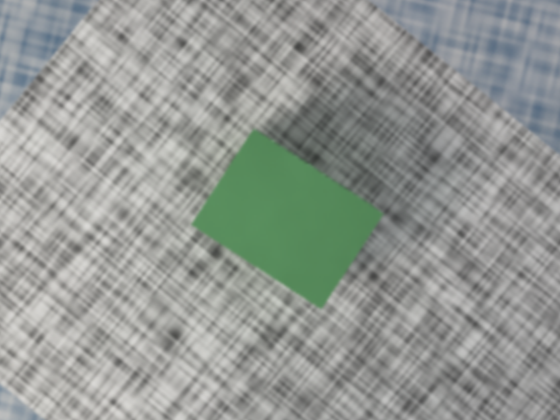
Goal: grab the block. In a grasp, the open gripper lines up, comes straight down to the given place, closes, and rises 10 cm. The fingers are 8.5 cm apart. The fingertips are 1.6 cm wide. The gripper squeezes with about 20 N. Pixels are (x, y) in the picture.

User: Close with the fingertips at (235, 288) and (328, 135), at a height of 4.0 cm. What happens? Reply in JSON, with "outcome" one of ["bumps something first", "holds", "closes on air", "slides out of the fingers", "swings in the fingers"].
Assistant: {"outcome": "holds"}
